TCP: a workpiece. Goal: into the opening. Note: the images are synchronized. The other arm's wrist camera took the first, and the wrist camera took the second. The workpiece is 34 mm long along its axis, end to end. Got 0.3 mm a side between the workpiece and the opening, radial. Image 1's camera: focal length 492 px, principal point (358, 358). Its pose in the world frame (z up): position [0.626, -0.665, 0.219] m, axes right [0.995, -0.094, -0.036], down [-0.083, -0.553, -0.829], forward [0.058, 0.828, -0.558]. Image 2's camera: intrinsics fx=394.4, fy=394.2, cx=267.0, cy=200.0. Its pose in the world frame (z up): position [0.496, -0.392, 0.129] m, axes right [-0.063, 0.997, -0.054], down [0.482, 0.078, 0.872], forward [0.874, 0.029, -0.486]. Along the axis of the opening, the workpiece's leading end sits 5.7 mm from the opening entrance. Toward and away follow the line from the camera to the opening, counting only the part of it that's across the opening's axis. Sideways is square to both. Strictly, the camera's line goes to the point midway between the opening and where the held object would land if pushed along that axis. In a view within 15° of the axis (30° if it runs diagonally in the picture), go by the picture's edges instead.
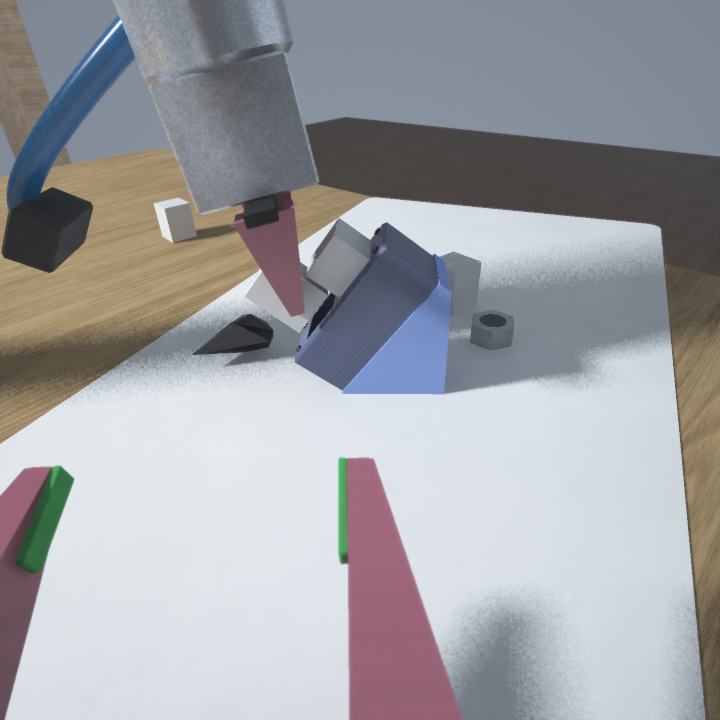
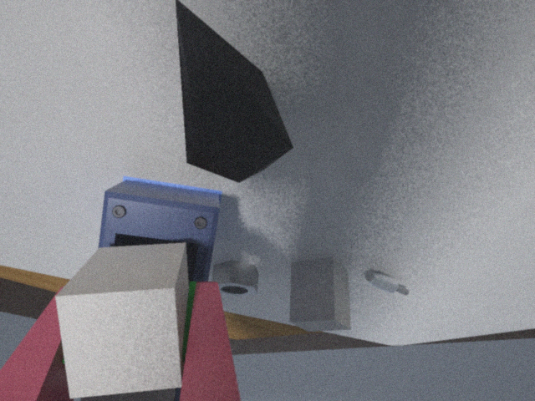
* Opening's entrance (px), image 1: (322, 311)
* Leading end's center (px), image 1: (313, 306)
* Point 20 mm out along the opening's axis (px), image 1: (291, 291)
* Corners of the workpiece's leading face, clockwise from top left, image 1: (327, 281), (328, 295), (299, 333), (301, 316)
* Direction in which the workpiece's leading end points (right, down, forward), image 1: [0.79, 0.53, 0.31]
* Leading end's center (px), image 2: (146, 284)
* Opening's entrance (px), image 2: (152, 277)
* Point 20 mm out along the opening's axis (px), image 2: (141, 302)
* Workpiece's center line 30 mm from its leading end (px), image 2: (125, 334)
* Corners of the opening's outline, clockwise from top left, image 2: (115, 233), (198, 244), (187, 318), (106, 310)
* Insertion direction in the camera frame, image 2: [-0.13, -0.16, 0.98]
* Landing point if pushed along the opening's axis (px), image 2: (149, 277)
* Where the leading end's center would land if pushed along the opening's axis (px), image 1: (322, 312)

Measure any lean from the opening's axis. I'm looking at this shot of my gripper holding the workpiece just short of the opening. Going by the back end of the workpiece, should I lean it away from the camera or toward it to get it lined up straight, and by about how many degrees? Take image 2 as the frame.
Toward the camera, 2°

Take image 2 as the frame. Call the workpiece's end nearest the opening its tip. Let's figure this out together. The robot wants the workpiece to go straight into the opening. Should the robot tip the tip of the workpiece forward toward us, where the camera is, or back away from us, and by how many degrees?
Back away from us, 2 degrees.

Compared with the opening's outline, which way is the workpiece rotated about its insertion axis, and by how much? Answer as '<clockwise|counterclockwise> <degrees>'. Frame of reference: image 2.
counterclockwise 12

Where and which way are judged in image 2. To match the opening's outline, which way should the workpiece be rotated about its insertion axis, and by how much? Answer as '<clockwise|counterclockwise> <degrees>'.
clockwise 12

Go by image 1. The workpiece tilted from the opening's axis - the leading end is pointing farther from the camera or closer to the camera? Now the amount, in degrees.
Farther, 1 deg
